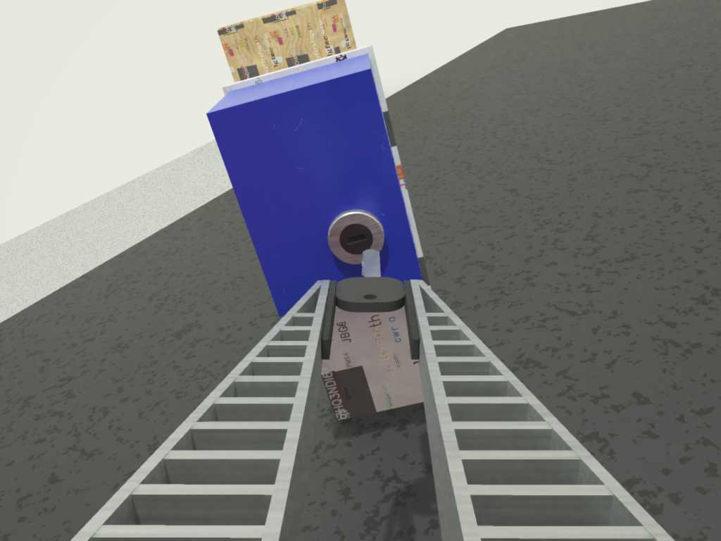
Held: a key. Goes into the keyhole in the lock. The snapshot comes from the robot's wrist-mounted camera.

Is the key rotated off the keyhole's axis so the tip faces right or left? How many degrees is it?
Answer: Right, 1 degree

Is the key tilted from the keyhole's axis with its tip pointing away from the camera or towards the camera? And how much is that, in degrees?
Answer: Away, 5 degrees

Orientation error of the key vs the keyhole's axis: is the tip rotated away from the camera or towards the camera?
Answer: Away

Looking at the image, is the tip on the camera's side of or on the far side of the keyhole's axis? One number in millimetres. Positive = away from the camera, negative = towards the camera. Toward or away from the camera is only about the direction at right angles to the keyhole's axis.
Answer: 0

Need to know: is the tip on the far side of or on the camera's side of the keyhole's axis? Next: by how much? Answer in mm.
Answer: 0 mm

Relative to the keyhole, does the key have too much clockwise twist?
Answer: Yes.

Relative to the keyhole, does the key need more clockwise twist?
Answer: No.

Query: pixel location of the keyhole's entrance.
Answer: [356, 239]

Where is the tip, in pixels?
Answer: [369, 252]

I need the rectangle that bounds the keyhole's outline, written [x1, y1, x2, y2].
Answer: [346, 233, 366, 244]

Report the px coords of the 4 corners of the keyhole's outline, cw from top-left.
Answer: [346, 238], [364, 233], [366, 240], [347, 244]

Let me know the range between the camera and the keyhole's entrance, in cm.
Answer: 24.3 cm

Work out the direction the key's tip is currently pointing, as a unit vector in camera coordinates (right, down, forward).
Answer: [0.01, -0.34, 0.94]

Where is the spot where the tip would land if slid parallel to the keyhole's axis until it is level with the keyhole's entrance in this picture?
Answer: [369, 238]

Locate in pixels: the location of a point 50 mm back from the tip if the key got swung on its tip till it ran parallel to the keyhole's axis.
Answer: [373, 320]

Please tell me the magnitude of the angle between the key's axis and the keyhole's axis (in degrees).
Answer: 5 degrees
